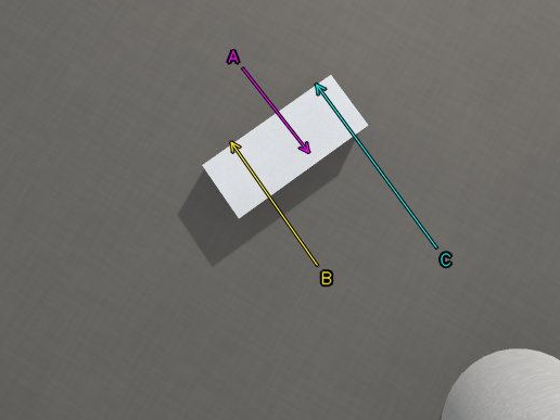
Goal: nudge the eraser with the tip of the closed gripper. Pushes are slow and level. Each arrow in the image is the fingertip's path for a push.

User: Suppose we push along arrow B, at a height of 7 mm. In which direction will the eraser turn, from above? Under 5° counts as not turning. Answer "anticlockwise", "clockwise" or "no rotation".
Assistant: clockwise
